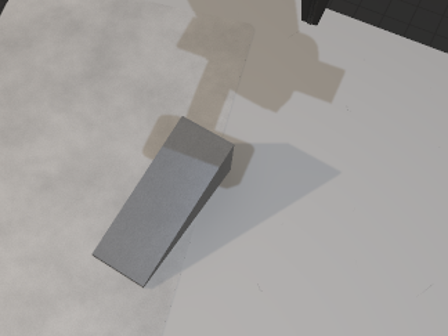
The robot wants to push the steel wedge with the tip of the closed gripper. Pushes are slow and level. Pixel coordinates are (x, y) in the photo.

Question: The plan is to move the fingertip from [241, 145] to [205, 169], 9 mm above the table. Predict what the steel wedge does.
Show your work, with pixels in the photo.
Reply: In the photo, it goes mostly left.
The center of mass is at [175, 187].
The push's line passes through the center of mass.
Pushing left, through the center of mass, slides it with almost no turn.
Answer: It slides along with almost no turn.
